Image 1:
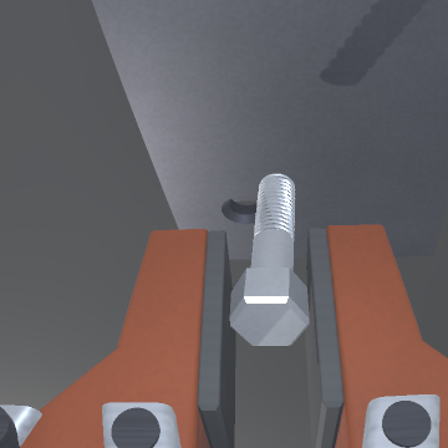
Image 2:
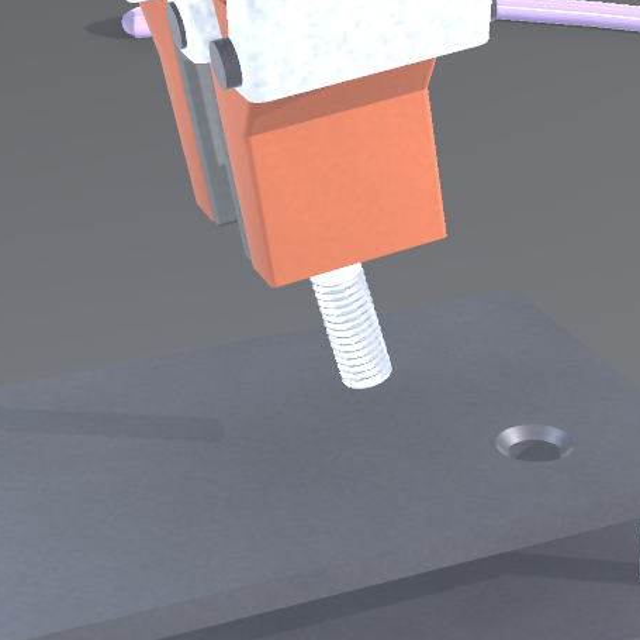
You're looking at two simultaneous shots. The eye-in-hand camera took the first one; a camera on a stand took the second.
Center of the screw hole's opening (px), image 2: [535, 442]
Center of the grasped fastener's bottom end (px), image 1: [277, 187]
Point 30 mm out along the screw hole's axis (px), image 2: [543, 202]
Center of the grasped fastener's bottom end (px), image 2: [367, 375]

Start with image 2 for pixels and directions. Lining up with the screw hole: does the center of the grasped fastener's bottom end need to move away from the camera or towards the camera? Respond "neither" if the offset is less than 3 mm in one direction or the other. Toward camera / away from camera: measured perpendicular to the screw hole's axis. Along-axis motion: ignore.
neither
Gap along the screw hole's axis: 8.7 mm

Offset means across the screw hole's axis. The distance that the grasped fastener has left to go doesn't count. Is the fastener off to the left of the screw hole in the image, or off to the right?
It's off to the left.

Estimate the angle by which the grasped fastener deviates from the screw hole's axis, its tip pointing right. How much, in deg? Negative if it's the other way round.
14

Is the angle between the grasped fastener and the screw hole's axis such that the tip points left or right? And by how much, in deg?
14 degrees right
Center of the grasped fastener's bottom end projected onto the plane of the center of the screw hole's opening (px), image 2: [368, 442]
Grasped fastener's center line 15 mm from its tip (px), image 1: [273, 249]
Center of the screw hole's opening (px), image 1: [244, 210]
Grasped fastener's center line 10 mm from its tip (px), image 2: [344, 301]

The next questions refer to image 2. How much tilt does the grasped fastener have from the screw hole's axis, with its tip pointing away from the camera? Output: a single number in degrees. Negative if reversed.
6

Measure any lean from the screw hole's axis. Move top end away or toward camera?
away
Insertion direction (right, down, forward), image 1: [0.02, -0.88, 0.47]
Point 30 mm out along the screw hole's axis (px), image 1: [234, 352]
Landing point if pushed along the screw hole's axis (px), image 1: [278, 147]

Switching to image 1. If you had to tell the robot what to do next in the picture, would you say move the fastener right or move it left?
I'd say move it left.

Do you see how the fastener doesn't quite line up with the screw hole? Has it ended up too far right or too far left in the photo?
It's ended up too far right.
